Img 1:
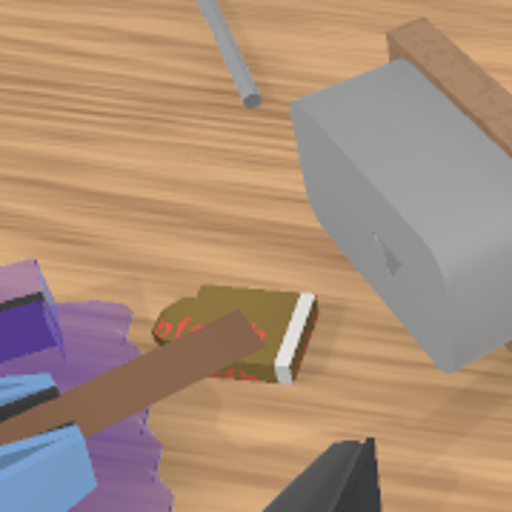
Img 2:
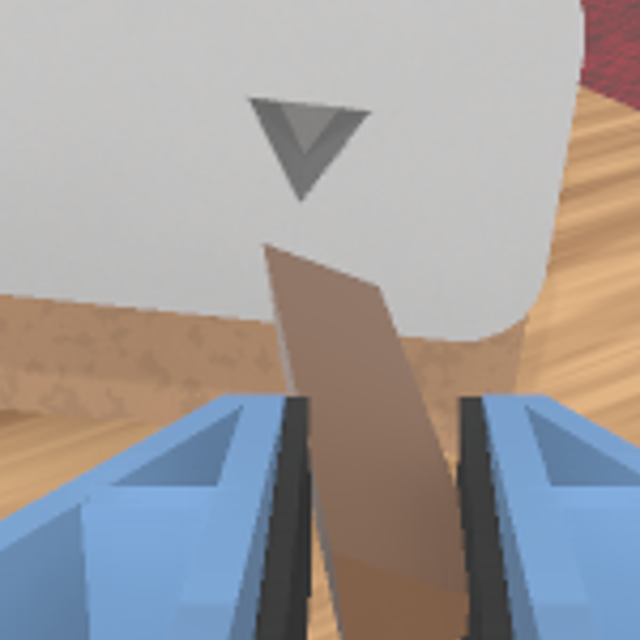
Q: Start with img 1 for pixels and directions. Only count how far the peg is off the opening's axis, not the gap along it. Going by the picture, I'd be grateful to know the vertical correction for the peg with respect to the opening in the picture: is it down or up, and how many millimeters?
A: Up, 1.5 mm
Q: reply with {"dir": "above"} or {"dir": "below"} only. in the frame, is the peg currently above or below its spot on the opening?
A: {"dir": "below"}
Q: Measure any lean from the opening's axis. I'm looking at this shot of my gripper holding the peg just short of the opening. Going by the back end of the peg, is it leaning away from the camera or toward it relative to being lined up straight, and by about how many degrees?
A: Toward the camera, 9°
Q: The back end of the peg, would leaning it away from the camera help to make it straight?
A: Yes
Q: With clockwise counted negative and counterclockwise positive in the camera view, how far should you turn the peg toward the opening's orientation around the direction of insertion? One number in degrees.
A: +17°
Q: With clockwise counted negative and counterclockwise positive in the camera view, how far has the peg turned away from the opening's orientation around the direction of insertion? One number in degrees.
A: -17°
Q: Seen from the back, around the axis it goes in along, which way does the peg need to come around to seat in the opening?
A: Counterclockwise
